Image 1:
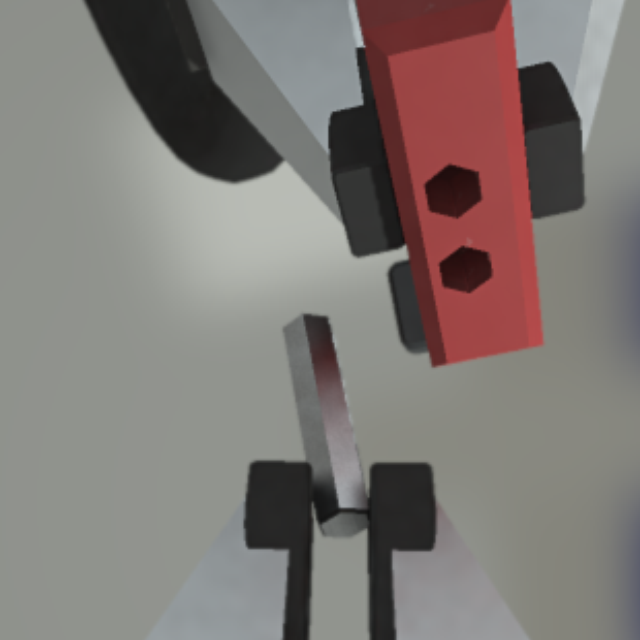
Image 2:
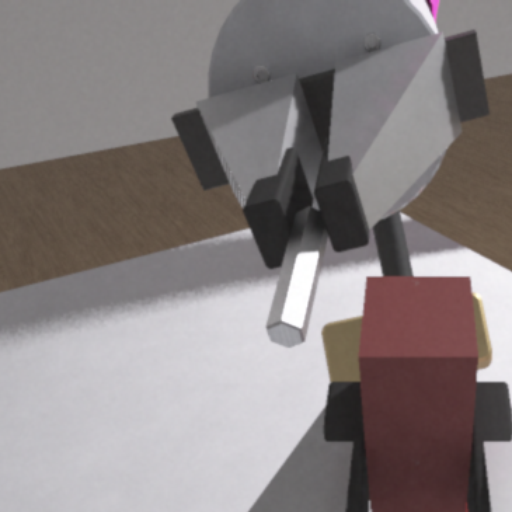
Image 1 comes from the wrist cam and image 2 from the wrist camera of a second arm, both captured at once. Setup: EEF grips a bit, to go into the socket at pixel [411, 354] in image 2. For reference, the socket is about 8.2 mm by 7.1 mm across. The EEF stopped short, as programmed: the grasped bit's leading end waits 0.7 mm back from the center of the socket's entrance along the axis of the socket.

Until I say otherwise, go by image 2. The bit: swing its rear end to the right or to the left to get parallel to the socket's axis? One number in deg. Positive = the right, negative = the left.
-2
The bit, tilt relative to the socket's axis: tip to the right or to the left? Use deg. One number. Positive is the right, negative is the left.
-2
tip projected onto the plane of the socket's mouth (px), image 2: (284, 338)
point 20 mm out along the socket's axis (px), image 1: (487, 364)
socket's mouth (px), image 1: (466, 270)
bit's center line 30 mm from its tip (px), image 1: (341, 503)
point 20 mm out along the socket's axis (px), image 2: (412, 294)
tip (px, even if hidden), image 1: (307, 328)
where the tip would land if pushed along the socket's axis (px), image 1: (307, 325)
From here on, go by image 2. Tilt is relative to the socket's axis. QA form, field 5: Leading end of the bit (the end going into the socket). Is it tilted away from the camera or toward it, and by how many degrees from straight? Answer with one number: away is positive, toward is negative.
11°
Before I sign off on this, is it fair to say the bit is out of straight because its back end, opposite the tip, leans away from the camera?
No
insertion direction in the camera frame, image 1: [-0.07, -0.75, 0.66]
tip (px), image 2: (285, 336)
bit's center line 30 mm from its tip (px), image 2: (310, 229)
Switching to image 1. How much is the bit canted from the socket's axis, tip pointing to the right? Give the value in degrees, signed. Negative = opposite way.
-5
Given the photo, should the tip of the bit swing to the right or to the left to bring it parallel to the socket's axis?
right
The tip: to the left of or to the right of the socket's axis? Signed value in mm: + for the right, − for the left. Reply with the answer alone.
-23
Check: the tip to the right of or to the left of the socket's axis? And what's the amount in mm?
left, 23 mm
